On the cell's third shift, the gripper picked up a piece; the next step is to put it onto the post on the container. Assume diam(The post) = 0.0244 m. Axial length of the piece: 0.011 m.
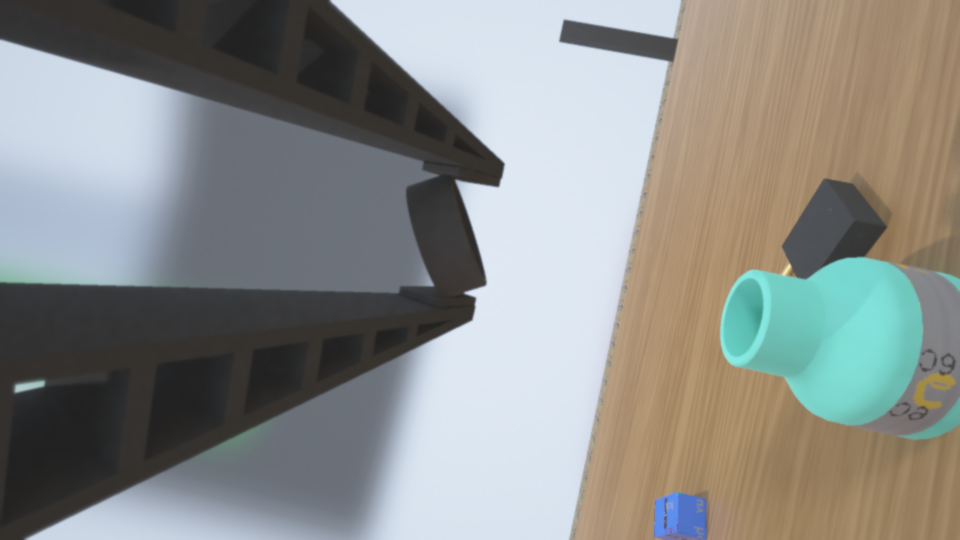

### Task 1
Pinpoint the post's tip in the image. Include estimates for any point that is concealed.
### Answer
(741, 317)
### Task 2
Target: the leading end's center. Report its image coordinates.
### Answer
(469, 229)
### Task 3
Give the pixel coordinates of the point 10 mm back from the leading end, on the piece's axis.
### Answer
(431, 241)
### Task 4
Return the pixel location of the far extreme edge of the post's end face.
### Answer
(723, 311)
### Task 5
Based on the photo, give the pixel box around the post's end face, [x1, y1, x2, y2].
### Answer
[720, 271, 767, 363]
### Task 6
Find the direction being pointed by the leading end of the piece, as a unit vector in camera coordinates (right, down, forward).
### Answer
[0.95, -0.30, -0.09]
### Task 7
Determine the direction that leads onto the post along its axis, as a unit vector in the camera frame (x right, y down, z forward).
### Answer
[0.98, 0.21, -0.08]
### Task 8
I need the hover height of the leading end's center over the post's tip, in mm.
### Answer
71 mm
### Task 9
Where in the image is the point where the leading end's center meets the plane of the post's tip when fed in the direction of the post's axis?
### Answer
(753, 288)
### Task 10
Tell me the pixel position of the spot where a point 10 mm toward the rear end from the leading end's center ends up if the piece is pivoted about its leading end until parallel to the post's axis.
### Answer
(430, 221)
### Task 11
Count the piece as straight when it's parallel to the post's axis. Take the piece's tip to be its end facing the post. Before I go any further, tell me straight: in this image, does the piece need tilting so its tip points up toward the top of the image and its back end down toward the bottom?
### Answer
No
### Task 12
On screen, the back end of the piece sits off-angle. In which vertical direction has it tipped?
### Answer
Down
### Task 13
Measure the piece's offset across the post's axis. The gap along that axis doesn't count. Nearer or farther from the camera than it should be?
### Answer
nearer
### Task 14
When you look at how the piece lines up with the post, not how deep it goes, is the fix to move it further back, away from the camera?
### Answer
Yes
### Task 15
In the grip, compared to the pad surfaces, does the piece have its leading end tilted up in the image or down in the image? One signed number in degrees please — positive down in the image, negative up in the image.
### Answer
-29
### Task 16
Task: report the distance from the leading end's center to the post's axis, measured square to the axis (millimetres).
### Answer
8 mm
